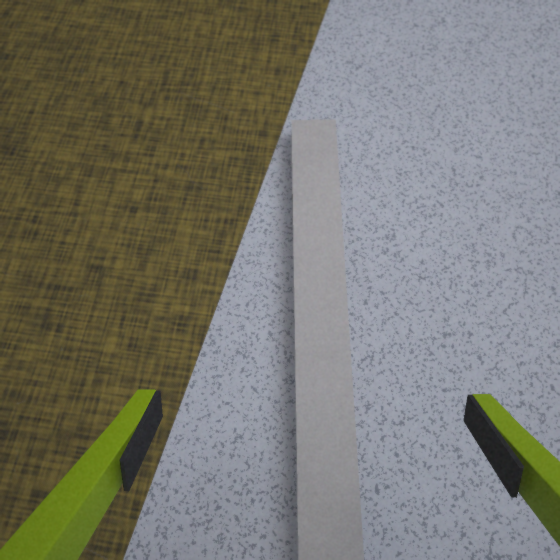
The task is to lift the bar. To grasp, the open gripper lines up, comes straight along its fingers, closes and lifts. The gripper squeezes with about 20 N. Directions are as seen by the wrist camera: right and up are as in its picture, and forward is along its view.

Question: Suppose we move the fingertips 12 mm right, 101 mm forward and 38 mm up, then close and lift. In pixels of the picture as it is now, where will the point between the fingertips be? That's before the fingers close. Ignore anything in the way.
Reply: (320, 292)

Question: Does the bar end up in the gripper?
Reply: Yes.
